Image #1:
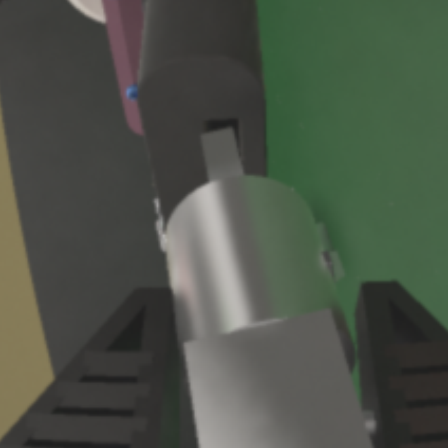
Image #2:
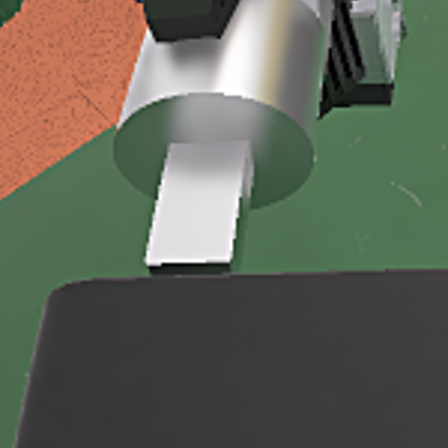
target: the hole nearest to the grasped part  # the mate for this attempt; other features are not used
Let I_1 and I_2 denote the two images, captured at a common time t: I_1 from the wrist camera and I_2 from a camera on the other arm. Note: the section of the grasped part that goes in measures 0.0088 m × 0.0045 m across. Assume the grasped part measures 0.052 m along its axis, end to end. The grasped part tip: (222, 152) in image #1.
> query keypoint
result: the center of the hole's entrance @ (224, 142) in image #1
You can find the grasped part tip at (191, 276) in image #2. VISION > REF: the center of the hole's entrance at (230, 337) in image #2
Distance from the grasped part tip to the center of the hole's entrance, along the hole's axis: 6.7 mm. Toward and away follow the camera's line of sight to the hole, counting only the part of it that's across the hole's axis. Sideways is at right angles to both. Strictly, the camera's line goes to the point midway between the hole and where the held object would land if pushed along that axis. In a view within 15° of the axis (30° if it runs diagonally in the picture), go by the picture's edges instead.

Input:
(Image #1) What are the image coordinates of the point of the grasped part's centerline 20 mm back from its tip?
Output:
(246, 261)
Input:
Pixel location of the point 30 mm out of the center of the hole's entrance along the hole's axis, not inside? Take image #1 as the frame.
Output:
(230, 314)
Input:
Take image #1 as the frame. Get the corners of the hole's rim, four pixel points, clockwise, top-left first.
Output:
(206, 122), (238, 120), (240, 160), (210, 162)
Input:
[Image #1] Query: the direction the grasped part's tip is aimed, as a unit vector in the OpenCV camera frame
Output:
[-0.19, -0.65, 0.74]
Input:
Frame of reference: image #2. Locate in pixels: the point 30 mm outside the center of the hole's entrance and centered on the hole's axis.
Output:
(274, 92)
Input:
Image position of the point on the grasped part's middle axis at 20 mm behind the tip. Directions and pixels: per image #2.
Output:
(216, 133)
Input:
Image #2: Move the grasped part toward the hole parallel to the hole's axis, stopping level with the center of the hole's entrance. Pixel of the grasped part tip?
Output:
(180, 337)
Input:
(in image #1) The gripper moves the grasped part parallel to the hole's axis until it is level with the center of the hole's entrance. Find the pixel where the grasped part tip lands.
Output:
(221, 118)
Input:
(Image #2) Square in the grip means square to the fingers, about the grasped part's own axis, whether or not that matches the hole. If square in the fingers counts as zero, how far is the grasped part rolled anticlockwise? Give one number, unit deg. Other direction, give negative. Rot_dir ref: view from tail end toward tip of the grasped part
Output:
7
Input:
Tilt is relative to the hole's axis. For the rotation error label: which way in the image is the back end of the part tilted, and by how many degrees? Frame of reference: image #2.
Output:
Left, 2°
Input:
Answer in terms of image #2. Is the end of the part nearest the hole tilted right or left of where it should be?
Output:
right
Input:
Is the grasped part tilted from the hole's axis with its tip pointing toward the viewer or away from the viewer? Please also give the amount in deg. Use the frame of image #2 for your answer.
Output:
Toward, 9 deg
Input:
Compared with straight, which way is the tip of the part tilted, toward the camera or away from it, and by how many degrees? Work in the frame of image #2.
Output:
Toward the camera, 9°
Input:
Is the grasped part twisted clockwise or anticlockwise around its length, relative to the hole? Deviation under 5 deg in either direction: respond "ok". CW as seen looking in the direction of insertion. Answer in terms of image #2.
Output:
Anticlockwise
